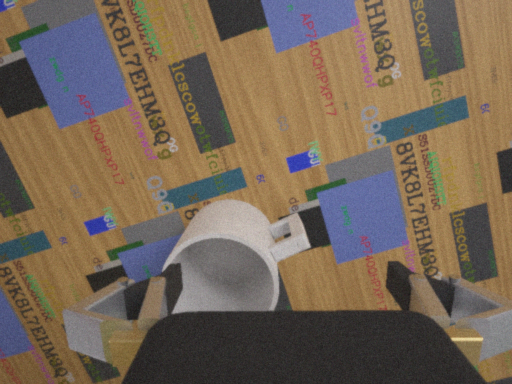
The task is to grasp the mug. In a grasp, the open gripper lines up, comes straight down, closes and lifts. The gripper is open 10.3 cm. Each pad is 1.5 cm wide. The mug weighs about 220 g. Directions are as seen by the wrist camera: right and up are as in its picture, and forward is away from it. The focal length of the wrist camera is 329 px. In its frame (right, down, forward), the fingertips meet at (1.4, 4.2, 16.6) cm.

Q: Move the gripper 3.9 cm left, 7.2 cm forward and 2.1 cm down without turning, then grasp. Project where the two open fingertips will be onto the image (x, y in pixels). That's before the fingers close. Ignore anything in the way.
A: (150, 279) and (292, 278)

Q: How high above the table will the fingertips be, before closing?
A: 7.3 cm

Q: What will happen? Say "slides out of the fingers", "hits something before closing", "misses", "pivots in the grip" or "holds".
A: holds

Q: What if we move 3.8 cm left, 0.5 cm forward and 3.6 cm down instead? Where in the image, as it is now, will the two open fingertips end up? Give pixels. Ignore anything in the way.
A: (111, 342) and (309, 341)

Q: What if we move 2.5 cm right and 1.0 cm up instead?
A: (232, 256) and (437, 254)

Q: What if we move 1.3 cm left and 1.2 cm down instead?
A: (156, 299) and (360, 297)

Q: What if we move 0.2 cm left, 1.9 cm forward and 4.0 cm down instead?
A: (186, 337) and (369, 336)

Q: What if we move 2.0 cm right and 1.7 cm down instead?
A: (221, 310) and (426, 308)

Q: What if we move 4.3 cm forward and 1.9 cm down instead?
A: (197, 289) and (359, 288)

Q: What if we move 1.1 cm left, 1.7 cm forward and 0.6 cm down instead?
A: (168, 278) and (354, 276)
